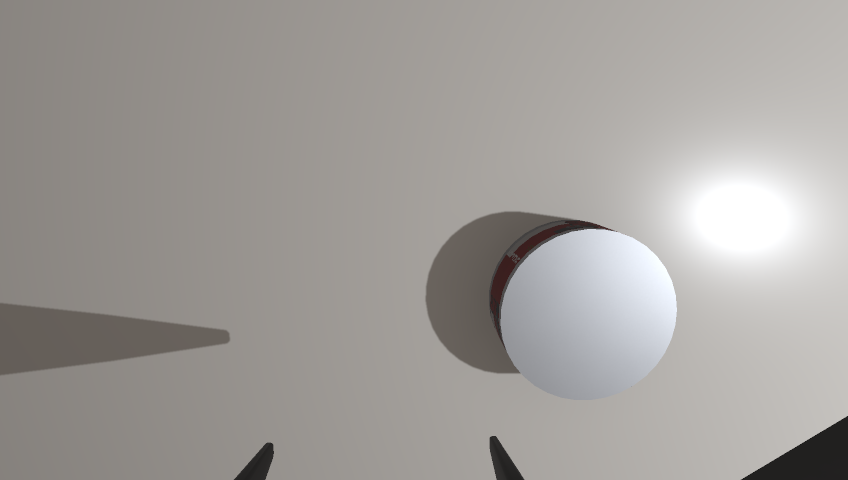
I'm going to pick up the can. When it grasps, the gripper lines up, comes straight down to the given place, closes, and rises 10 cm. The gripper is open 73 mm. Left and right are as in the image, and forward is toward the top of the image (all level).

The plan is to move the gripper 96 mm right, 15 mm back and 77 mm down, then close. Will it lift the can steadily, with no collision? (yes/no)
no
